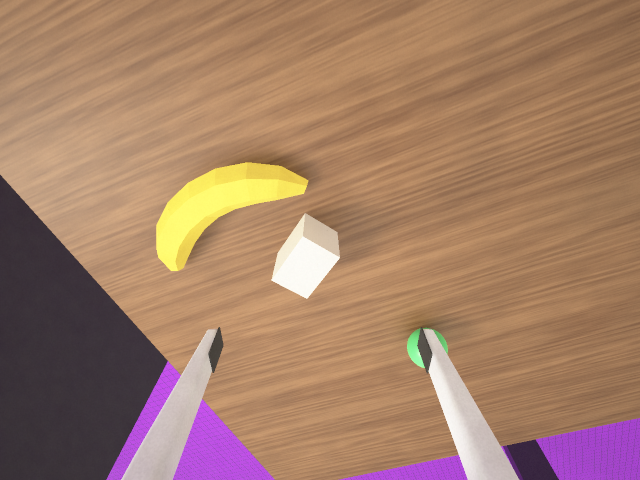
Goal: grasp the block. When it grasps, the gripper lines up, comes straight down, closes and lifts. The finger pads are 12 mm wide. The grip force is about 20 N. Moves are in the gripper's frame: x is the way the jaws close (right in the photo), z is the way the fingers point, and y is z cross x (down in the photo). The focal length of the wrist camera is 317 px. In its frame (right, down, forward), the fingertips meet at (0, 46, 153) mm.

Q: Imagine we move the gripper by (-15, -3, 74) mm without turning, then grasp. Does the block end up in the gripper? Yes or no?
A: Yes
